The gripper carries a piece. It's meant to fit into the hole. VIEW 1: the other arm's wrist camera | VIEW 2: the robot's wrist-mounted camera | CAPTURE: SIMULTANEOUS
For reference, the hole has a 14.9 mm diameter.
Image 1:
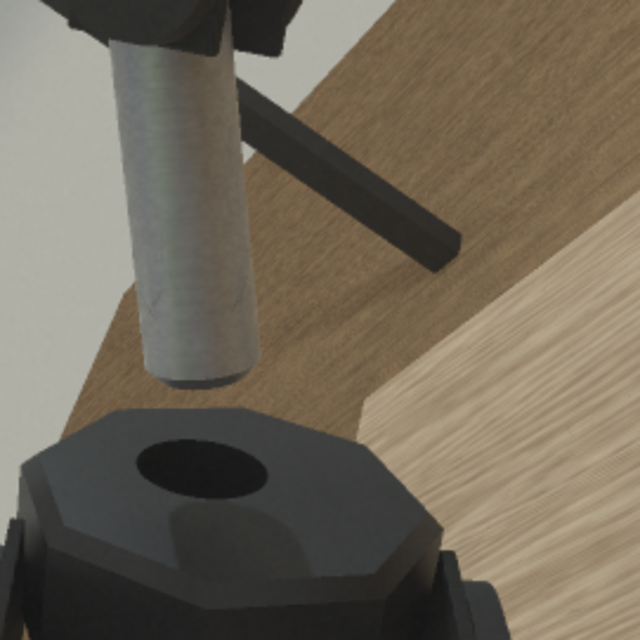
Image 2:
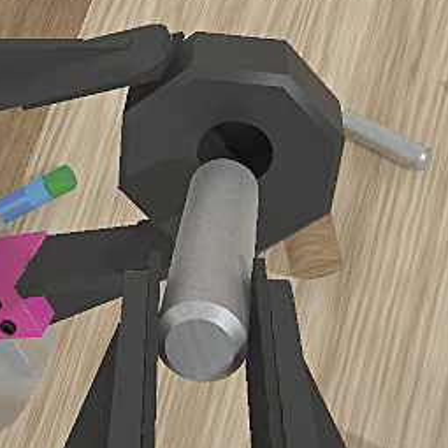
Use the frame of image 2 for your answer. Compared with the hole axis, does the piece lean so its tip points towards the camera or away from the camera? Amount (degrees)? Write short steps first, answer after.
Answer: If it were straight, the piece would be seen about 36° from end-on
It's seen about 25° from end-on
Its rear end leans 36 - 25 = 11° towards the camera, so its tip points away from the camera
Answer: Away, 11°
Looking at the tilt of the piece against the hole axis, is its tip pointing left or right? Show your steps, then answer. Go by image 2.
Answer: Tip at [224, 187]
50 mm back along its center line: [200, 343]
If it were straight, that would be at [213, 402]
The difference has a component of 15.2 px left
At about 7.39 px/mm, that's 15.2 / 7.39 = 2.1 mm
Its rear end leans asin(2.1 / 50) = 2° that way, so its tip points right
Answer: Right
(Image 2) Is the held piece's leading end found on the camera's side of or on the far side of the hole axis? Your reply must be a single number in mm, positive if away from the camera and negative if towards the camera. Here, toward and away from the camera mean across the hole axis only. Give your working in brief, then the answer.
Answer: Image 2: tip at [224, 187], hole at [234, 153]
Image 1: tip at [204, 375], hole at [202, 467]
Let g be the gap along the axis, d the offset away from image 2's camera, and s the offset to the right in image 2
s ≈ -1.7 mm
In image 2 it looks 6.3 mm out along the axis: 0.56 g + 0.83 d + 0.01 s = 6.3
In image 1 it looks 9.8 mm out along the axis: 0.9 g - 0.16 d + 0.4 s = 9.8
Solving: g = 11.6 mm, d = -0.2 mm
Answer: -0.2
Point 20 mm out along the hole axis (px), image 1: [220, 298]
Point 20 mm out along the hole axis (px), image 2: [232, 217]
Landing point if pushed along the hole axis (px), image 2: [226, 151]
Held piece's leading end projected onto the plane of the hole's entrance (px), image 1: [193, 472]
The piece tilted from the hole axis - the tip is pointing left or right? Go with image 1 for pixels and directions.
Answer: Right
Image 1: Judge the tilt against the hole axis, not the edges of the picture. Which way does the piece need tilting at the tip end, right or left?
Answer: Left
